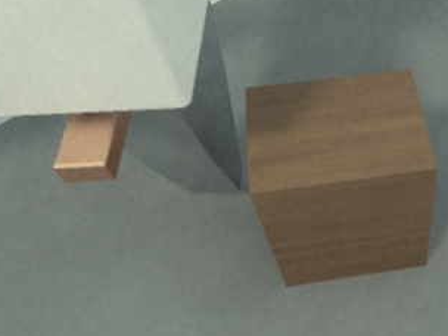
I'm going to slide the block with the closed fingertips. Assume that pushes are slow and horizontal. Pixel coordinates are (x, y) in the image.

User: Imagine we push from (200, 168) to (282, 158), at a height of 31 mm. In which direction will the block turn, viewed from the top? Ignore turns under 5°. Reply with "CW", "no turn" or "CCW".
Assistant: CW
